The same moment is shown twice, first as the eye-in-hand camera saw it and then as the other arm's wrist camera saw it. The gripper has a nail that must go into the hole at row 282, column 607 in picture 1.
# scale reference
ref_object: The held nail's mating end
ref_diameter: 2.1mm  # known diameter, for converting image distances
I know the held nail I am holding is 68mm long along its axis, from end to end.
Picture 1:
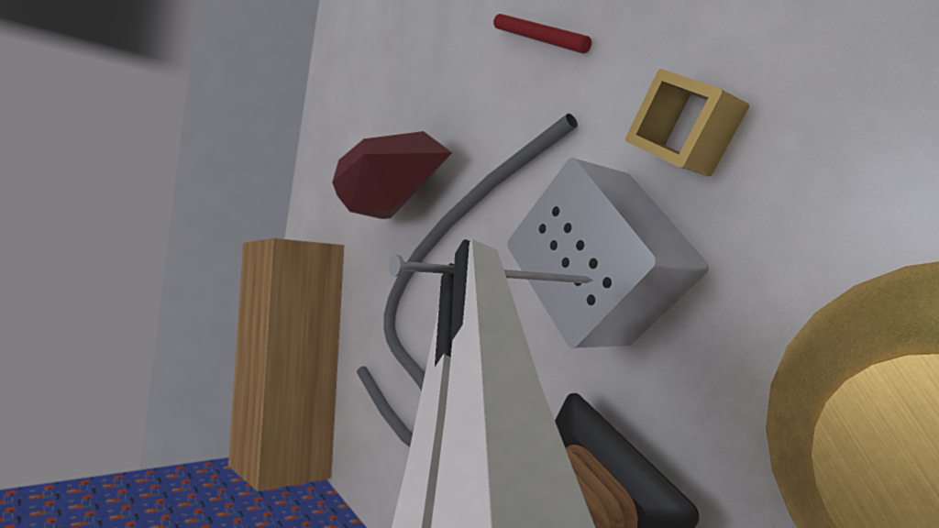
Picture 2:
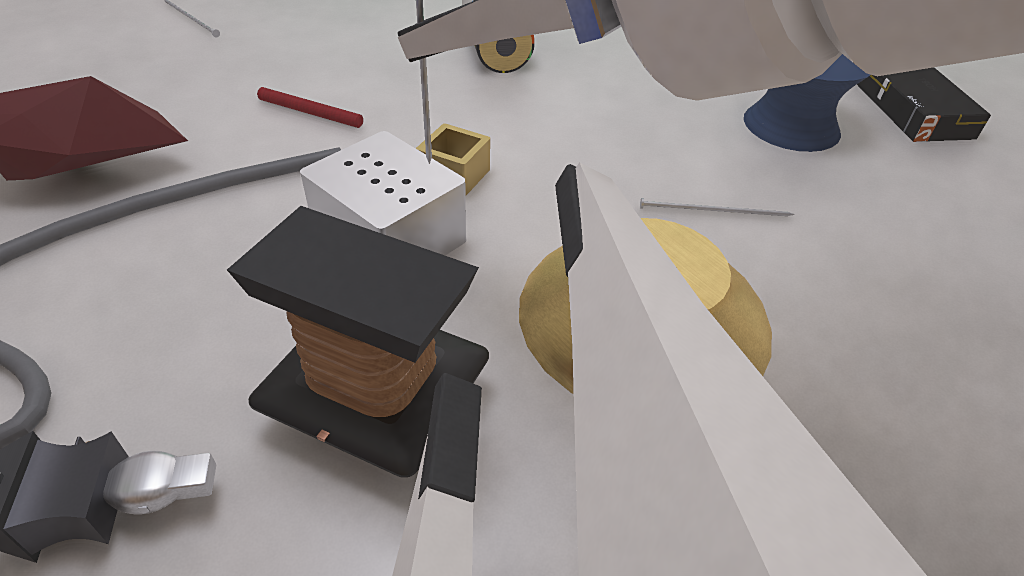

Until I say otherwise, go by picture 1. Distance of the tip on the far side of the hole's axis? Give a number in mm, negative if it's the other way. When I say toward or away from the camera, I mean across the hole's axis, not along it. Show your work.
Picture 1: tip at (592, 280), hole at (607, 282)
Picture 2: tip at (429, 163), hole at (420, 190)
Let g be the gap along the axis, d the offset away from picture 1's camera, and s the offset downward in picture 1
s ≈ -0.4 mm
In picture 1 it looks 4.1 mm out along the axis: 0.61 g + 0.79 d = 4.1
In picture 2 it looks 3.9 mm across the axis (right is positive): -0.99 d - 0.12 s = 3.9
Solving: g = 11.8 mm, d = -3.9 mm
Answer: -3.9

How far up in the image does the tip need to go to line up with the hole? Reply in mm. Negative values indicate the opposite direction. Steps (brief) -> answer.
Tip at (592, 280), hole at (607, 282)
Gap along the axis ≈ 11.8 mm
Pushed straight in, it lands at (617, 282)
Its miss has a component of 1.3 px up in the image
Scale that way ≈ 3.24 px/mm
Offset = 1.3 / 3.24 = 0.4 mm
Answer: -0.4

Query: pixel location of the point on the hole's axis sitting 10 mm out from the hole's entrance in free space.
(586, 281)

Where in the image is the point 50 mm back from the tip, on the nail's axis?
(458, 270)

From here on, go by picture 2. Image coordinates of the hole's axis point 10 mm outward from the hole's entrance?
(419, 168)

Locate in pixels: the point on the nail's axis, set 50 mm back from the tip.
(421, 28)

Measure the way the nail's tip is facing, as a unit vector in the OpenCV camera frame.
[-0.04, 0.71, 0.70]

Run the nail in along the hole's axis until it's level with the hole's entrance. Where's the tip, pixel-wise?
(431, 190)
